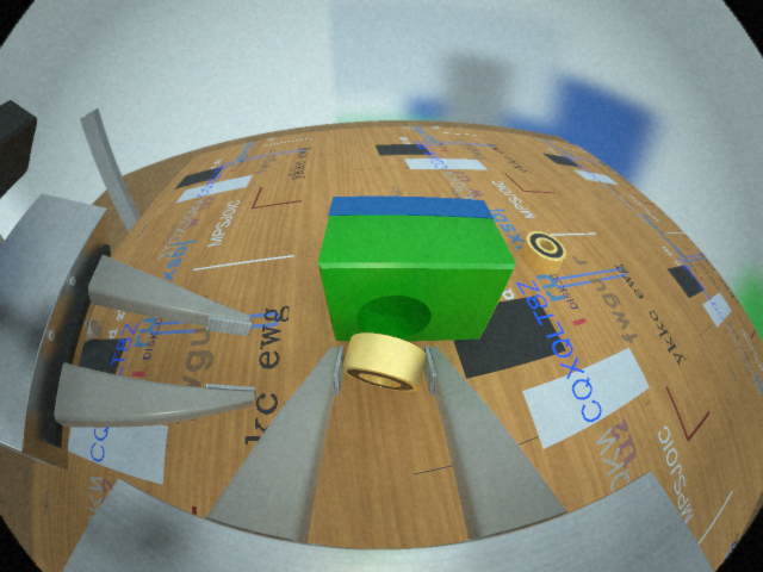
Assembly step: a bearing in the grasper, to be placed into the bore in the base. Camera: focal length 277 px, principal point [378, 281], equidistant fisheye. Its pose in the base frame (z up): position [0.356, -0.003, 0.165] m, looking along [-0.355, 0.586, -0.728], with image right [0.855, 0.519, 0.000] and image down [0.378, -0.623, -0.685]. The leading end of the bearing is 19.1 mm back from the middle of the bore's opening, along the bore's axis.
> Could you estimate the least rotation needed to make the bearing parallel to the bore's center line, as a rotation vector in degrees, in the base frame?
[-10, -6, 15]
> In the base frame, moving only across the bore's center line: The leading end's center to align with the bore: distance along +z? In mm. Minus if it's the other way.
2.9
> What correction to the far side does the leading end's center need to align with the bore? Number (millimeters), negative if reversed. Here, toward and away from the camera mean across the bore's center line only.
-2.6
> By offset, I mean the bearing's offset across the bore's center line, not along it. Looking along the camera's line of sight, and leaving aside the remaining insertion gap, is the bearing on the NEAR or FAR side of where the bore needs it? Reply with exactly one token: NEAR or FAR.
FAR
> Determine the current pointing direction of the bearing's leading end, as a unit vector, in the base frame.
[-0.27, 0.94, 0.20]
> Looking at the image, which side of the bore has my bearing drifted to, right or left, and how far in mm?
Left, 4.0 mm
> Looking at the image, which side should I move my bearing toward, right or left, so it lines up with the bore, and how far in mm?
Right, 4.0 mm
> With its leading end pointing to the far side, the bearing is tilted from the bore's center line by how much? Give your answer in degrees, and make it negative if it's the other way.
-11
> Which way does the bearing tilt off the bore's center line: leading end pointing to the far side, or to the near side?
Near side
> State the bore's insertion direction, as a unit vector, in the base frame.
[-0.52, 0.85, 0.00]
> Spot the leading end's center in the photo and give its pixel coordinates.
[388, 349]
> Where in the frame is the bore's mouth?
[394, 319]
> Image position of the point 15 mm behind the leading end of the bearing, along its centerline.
[381, 373]
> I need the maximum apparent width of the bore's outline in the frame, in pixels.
74 px
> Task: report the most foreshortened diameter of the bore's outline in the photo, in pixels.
43 px
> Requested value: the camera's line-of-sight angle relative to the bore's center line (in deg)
55 deg
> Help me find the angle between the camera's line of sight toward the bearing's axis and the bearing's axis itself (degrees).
73 deg
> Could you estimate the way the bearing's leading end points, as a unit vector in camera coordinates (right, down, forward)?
[0.26, -0.83, 0.50]
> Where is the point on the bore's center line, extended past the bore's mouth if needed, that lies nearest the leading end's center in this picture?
[395, 346]
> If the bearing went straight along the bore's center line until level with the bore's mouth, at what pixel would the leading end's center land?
[387, 322]
